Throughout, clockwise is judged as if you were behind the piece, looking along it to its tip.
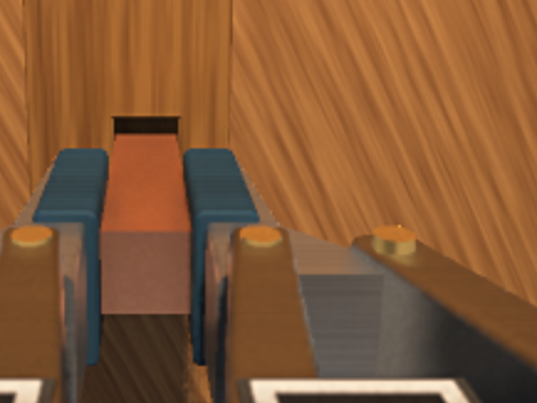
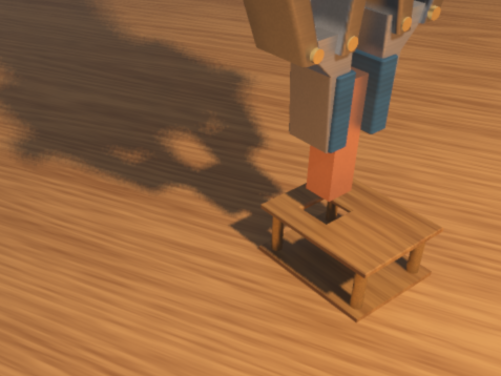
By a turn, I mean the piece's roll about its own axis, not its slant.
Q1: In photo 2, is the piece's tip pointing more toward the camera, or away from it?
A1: Away
